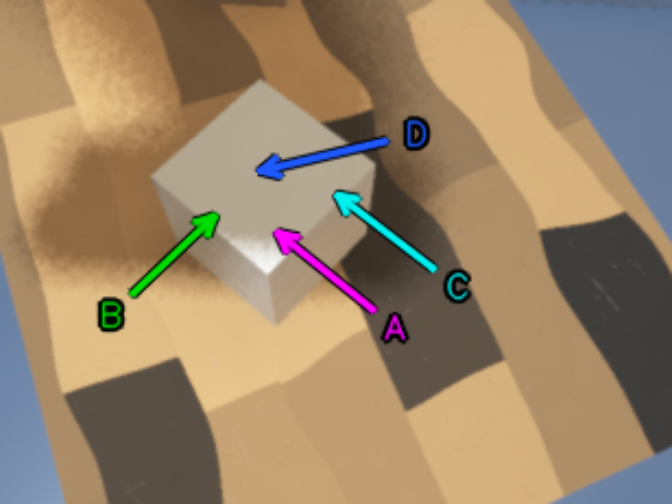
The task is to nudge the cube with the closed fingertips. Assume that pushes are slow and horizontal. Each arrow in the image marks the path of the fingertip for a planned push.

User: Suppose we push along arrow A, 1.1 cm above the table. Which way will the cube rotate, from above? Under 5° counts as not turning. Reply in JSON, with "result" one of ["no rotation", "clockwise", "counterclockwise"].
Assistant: {"result": "no rotation"}
